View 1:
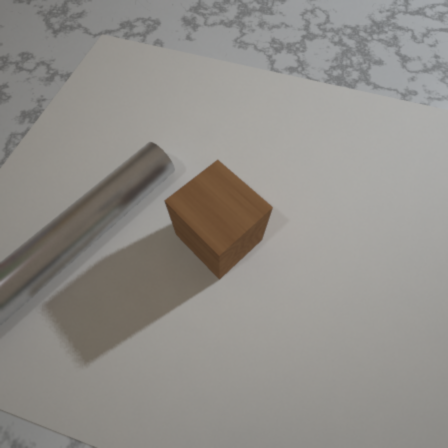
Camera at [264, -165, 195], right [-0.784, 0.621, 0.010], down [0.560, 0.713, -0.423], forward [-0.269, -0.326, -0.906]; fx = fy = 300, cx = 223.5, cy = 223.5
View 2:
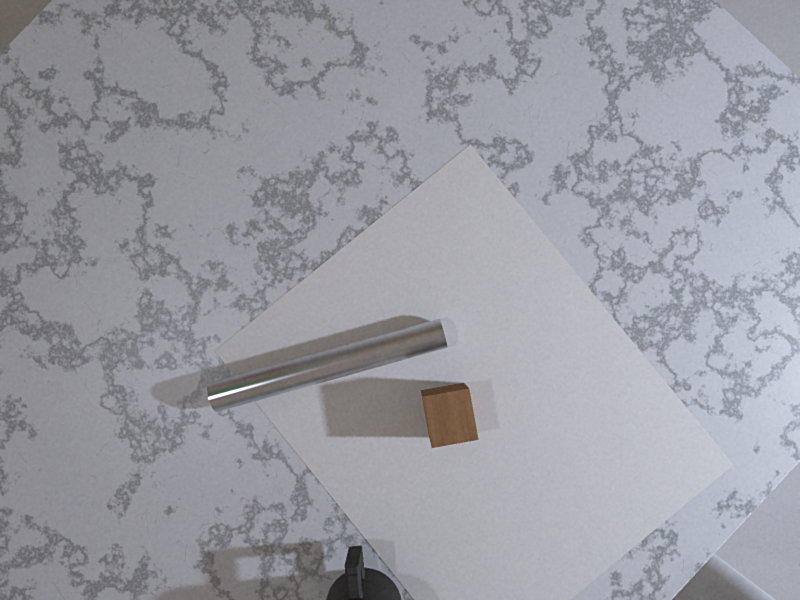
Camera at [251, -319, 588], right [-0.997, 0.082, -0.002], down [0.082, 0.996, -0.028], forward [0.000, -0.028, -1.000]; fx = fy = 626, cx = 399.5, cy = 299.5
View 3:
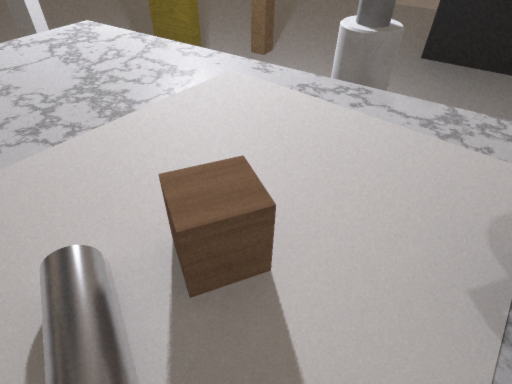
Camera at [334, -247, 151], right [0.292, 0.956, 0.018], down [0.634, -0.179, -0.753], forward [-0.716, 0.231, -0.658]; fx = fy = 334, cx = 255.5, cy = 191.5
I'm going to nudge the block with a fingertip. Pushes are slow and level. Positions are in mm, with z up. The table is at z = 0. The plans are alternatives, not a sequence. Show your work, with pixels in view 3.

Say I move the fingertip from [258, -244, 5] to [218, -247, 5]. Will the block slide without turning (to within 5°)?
Center of mass: [217, 224]
Path: [208, 326] to [187, 258]
Looking along the push, its line passes 18 mm left of the center of mass.
Pushing on the left turns it clockwise.
Answer: No

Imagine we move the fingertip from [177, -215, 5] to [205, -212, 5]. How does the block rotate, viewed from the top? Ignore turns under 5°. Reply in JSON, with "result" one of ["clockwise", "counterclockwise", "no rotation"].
Center of mass: [217, 224]
Path: [228, 198] to [244, 228]
Looking along the push, its line passes 18 mm left of the center of mass.
Pushing on the left turns it clockwise.
Answer: {"result": "clockwise"}

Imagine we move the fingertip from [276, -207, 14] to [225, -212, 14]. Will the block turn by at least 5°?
Center of mass: [217, 224]
Path: [300, 332] to [254, 243]
Looking along the push, its line passes 16 mm right of the center of mass.
Pushing on the right turns it counterclockwise.
Answer: Yes

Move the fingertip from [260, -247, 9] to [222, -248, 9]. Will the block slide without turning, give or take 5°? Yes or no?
Center of mass: [217, 224]
Path: [199, 328] to [186, 259]
Looking along the push, its line passes 18 mm left of the center of mass.
Pushing on the left turns it clockwise.
Answer: No

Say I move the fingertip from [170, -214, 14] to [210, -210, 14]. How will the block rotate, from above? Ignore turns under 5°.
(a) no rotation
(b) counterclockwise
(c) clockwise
Center of mass: [217, 224]
Path: [226, 180] to [249, 223]
Looking along the push, its line passes 19 mm left of the center of mass.
Pushing on the left turns it clockwise.
Answer: c
